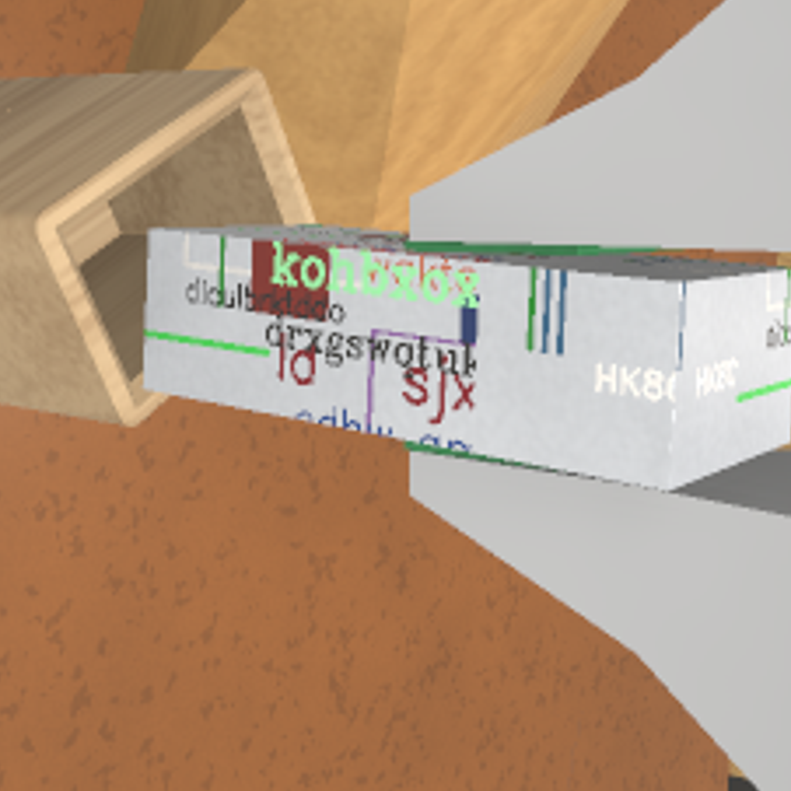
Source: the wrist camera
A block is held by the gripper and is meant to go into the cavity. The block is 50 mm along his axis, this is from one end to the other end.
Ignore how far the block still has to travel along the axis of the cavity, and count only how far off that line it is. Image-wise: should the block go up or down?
Up

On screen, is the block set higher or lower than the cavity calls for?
lower

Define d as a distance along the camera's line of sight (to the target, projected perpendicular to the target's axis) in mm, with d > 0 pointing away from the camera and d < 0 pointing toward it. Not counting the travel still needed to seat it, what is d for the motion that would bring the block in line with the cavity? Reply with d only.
-3.5

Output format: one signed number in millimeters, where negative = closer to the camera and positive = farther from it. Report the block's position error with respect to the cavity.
3.5

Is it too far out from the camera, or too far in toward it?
Too far out from the camera, 3.5 mm.

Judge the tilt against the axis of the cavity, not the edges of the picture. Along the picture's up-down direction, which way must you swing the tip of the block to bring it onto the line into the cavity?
Downward

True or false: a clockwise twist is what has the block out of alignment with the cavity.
True

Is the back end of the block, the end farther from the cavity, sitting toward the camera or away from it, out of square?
Away from it

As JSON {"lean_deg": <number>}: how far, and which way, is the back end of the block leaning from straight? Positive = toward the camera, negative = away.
{"lean_deg": -1.8}
